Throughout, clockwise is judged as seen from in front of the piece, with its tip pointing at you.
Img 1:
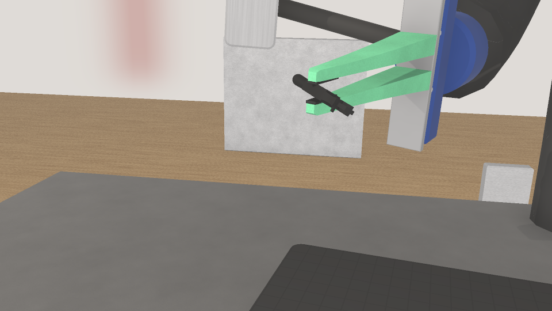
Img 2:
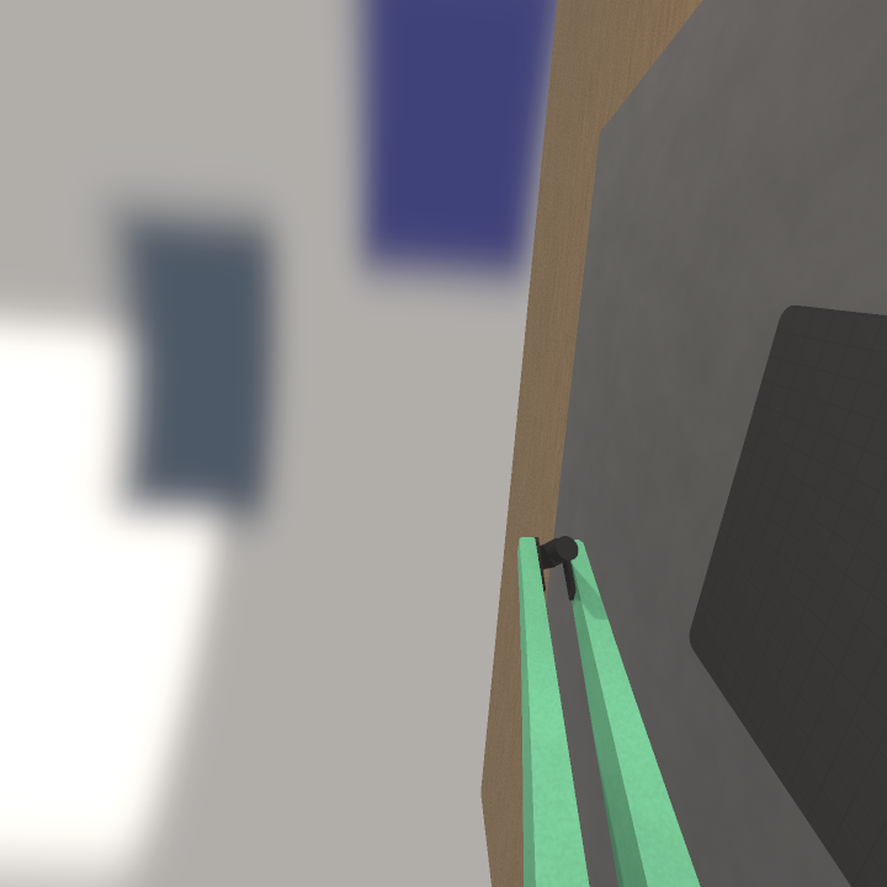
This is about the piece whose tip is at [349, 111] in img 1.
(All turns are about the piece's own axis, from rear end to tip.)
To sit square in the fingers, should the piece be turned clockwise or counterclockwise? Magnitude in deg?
30° counterclockwise
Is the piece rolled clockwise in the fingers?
Yes
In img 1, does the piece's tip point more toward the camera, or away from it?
Toward
